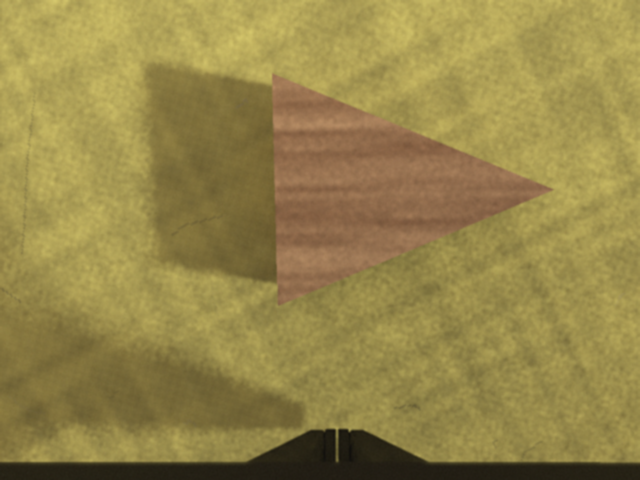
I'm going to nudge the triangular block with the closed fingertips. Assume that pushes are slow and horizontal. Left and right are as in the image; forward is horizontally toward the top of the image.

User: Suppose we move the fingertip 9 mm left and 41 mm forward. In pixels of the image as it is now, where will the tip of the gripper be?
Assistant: [290, 227]

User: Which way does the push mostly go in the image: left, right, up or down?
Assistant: up

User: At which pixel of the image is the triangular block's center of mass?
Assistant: [364, 189]

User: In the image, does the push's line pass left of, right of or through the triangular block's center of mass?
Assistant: Left of it

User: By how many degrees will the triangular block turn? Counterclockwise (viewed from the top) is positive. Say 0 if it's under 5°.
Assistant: -30
